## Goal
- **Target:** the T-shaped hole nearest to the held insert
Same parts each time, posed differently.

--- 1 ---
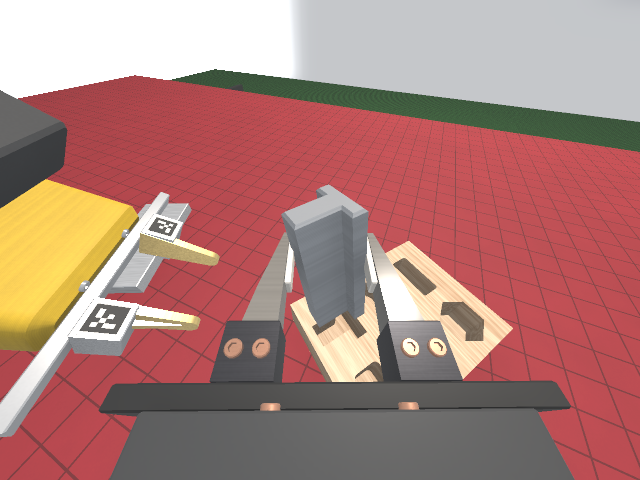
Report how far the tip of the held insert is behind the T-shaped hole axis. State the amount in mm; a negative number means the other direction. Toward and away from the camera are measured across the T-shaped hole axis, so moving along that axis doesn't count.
+4.1

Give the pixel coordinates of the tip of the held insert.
[333, 308]

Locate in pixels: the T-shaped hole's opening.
[336, 324]

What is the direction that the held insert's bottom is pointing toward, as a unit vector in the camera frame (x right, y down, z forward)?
[0.12, 0.74, 0.66]

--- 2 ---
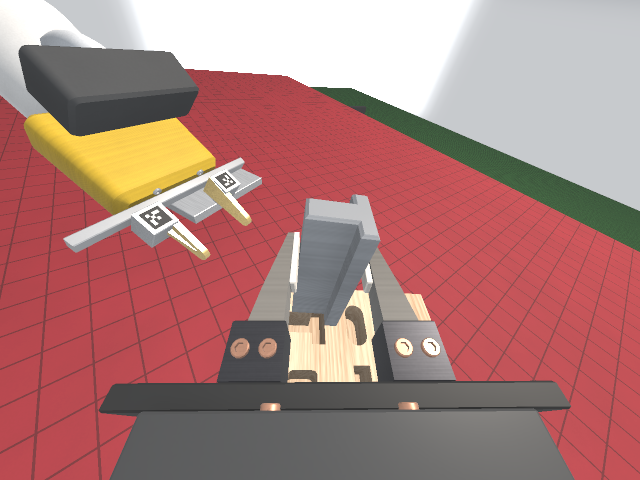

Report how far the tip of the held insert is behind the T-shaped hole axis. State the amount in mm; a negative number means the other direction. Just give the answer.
+3.4

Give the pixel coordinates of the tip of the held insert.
[313, 304]

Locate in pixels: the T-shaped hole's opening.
[304, 322]

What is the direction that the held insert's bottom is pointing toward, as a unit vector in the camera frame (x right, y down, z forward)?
[-0.16, 0.69, 0.70]

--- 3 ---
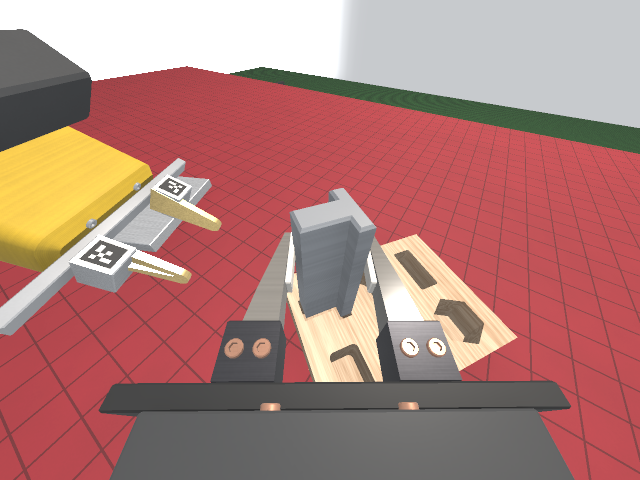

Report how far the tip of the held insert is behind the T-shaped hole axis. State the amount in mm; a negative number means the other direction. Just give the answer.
+0.3

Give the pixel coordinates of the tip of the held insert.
[322, 302]

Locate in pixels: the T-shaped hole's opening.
[322, 302]

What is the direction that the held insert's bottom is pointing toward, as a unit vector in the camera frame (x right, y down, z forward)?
[-0.02, 0.67, 0.74]

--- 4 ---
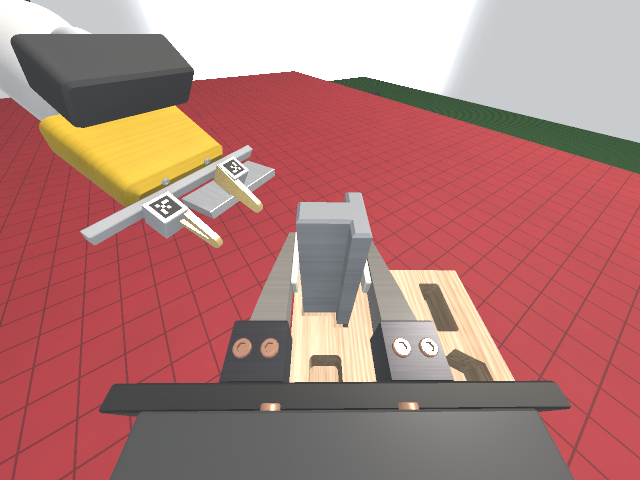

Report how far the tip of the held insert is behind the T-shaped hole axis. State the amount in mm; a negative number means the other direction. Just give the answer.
+0.4

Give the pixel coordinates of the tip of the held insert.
[325, 303]

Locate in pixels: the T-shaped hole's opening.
[324, 305]

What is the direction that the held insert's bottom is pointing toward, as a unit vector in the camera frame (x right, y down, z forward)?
[-0.02, 0.69, 0.72]

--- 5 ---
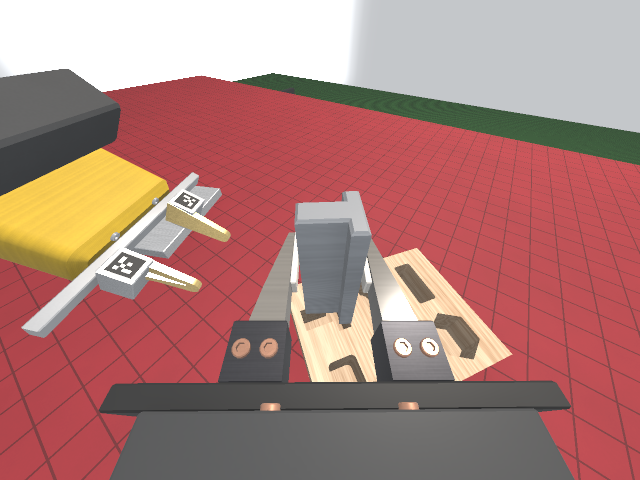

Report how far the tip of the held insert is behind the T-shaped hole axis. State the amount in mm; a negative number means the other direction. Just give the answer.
+1.1

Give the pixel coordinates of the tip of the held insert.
[327, 304]

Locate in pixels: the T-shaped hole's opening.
[323, 313]

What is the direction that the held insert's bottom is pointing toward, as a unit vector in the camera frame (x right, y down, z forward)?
[0.01, 0.70, 0.72]
